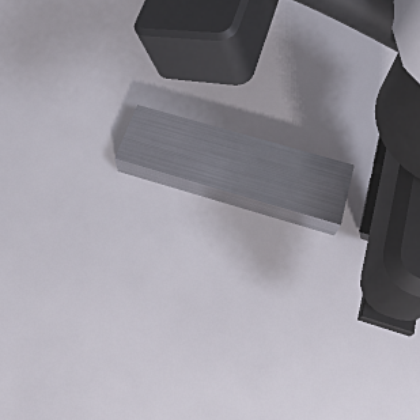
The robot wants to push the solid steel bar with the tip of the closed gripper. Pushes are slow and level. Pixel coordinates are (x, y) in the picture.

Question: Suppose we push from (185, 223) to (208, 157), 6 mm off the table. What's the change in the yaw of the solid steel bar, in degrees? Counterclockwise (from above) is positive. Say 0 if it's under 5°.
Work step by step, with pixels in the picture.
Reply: In the picture, it goes mostly up.
The center of mass is at (233, 168).
The push's line passes left of the center of mass.
Pushing up, left of the center of mass, turns it clockwise.
Answer: -27
